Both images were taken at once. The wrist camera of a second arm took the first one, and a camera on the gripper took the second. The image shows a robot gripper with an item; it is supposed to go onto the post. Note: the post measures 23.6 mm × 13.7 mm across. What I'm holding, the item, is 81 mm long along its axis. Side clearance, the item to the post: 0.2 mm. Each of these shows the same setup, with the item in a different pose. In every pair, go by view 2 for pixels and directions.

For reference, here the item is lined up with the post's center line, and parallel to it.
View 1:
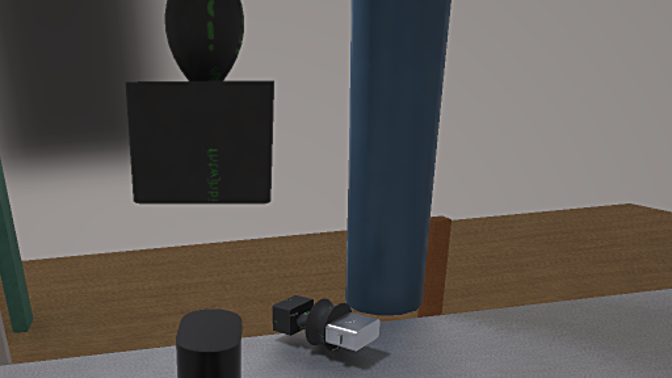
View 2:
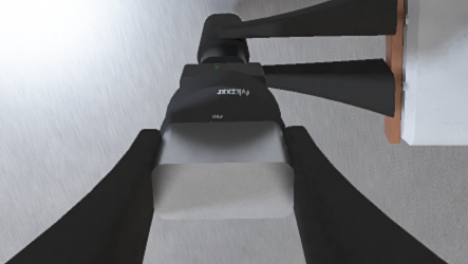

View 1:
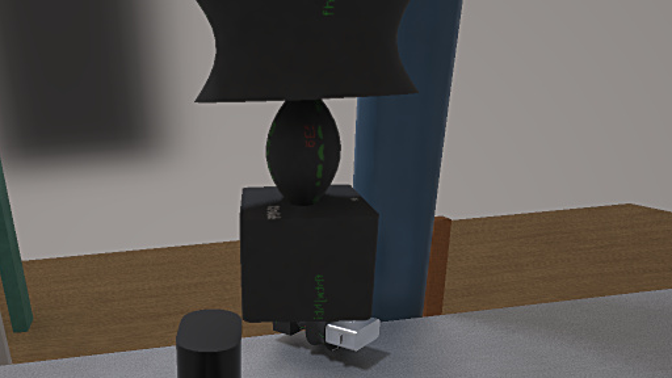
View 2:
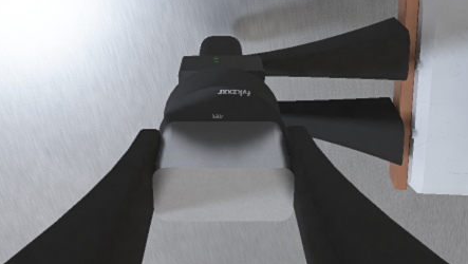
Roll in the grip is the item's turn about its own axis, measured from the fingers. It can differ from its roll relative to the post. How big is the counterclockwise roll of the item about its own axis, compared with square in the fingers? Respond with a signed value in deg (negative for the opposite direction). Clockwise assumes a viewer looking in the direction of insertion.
-2

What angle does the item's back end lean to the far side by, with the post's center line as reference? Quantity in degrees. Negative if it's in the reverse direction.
2

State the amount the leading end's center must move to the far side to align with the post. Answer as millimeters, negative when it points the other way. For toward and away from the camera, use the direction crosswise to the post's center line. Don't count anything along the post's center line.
18.9
